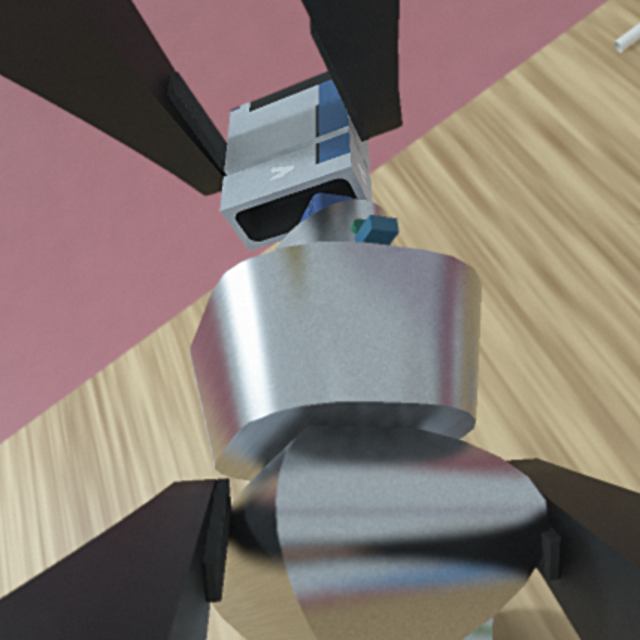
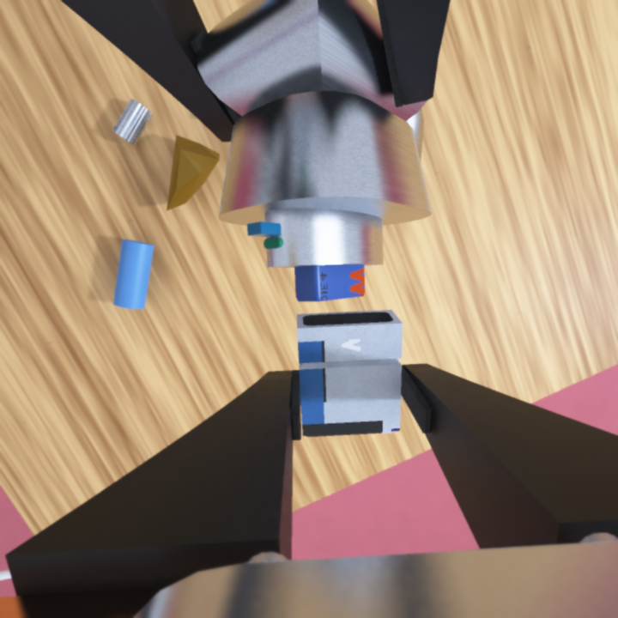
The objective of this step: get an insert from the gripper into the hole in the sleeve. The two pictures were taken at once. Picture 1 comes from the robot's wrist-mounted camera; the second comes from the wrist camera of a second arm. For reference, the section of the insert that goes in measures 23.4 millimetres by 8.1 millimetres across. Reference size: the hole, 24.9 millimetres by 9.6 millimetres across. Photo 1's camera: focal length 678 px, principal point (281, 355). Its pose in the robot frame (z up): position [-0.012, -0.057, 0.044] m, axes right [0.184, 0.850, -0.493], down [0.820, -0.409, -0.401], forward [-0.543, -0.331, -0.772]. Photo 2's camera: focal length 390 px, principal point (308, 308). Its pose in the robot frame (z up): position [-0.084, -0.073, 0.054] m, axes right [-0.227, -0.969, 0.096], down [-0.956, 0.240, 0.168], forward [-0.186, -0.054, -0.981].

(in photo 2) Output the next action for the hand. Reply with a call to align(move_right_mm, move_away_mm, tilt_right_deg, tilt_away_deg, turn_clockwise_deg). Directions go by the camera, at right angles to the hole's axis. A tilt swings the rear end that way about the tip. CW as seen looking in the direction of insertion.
align(3.9, -0.4, 1, -12, 49)

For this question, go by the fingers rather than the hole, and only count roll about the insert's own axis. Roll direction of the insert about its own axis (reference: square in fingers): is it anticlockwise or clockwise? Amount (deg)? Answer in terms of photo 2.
clockwise, 17°
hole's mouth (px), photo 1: (296, 211)
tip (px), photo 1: (315, 229)
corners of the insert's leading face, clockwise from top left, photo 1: (315, 192), (355, 197), (316, 260), (281, 257)
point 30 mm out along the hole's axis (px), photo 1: (294, 331)
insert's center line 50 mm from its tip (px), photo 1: (339, 481)
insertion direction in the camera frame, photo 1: [0.02, -0.83, 0.56]
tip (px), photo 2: (332, 298)
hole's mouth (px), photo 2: (347, 318)
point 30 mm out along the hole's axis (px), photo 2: (345, 208)
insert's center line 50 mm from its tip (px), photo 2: (325, 112)
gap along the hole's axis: 6 mm
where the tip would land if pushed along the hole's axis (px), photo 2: (332, 318)
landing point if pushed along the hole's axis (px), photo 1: (315, 208)

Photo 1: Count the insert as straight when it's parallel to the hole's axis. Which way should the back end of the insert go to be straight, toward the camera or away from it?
Toward the camera, by 11°.

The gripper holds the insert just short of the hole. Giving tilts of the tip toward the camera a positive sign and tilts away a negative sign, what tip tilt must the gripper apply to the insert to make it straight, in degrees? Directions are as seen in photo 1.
-11°

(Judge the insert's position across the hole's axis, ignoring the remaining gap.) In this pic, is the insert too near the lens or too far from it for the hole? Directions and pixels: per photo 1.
Too near
